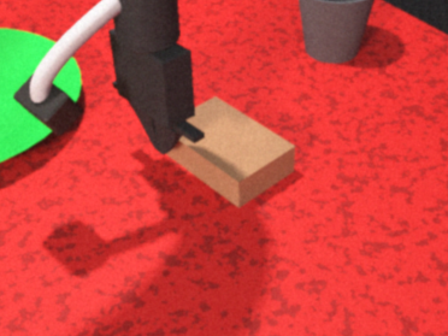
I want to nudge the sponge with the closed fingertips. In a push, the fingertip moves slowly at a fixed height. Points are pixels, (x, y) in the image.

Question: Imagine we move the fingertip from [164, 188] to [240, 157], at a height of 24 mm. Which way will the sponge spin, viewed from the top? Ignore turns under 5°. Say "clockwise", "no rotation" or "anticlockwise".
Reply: anticlockwise

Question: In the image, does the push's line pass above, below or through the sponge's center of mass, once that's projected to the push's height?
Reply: Below it

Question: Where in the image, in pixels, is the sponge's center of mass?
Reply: [226, 148]

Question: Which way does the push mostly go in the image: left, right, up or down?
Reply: right
